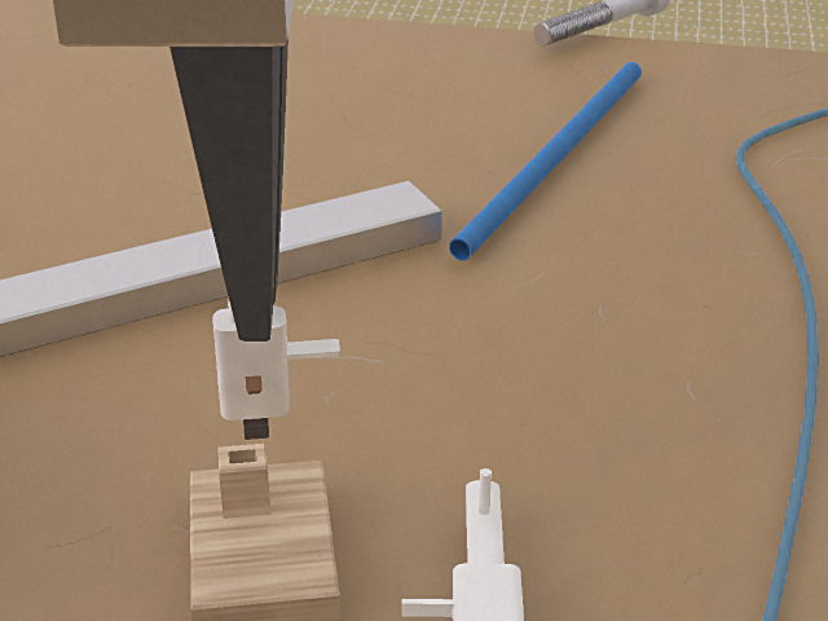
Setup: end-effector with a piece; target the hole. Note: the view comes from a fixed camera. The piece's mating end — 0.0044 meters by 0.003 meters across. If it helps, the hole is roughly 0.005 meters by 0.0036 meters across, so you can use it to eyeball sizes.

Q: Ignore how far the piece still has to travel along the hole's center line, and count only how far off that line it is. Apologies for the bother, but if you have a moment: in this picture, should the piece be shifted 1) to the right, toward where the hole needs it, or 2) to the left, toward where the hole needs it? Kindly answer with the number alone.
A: 2
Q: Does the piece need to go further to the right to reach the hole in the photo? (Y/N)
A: N
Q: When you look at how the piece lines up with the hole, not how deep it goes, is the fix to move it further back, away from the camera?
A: Yes
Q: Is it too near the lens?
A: Yes
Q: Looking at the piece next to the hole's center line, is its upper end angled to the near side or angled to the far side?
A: near side
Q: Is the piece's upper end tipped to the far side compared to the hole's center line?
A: no
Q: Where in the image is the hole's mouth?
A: (242, 456)
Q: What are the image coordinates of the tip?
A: (256, 433)
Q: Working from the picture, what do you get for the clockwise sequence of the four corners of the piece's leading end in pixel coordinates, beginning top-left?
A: (243, 427), (268, 425), (269, 438), (244, 440)
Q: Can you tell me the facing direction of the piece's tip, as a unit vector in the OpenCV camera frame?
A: [-0.04, 0.74, 0.67]
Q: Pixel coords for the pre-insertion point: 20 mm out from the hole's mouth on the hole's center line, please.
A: (234, 366)
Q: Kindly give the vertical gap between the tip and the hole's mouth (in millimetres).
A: 6
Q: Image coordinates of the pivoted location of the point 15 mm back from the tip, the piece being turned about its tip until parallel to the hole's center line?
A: (251, 364)
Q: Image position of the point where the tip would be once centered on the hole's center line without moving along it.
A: (240, 429)
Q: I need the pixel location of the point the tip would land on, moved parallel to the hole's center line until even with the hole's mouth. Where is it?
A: (258, 460)
